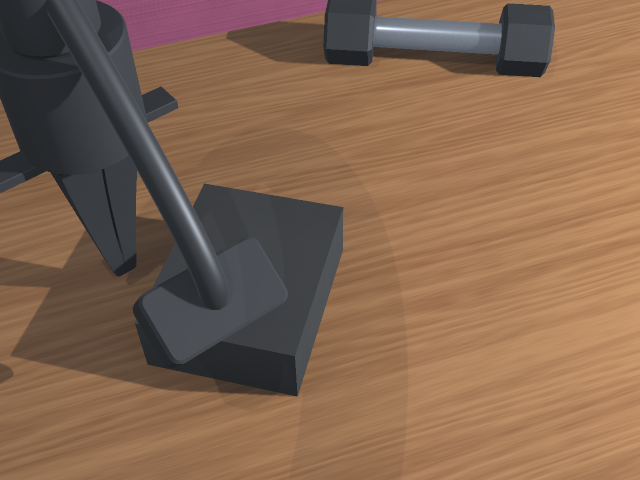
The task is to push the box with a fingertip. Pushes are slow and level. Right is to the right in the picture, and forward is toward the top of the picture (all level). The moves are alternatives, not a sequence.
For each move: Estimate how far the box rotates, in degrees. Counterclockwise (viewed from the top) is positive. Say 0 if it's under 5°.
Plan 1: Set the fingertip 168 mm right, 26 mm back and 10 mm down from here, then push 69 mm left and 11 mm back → -20
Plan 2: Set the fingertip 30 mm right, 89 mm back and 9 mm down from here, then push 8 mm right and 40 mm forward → -10
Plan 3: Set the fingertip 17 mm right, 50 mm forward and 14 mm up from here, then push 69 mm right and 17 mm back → -28
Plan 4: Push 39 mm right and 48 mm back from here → 21
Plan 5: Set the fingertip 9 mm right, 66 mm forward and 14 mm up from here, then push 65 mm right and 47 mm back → -24
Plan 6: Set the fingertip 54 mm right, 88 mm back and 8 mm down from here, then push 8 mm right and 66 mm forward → -10
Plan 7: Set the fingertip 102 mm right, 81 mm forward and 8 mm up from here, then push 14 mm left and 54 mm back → 0
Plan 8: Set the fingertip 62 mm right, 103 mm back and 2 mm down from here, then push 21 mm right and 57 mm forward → 12
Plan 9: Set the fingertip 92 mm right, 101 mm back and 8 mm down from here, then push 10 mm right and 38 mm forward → 13
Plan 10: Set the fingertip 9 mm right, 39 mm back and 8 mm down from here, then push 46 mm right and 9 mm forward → 6
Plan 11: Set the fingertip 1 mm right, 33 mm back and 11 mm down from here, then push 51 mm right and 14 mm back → 22
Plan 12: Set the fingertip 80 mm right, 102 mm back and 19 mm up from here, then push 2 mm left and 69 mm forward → 0
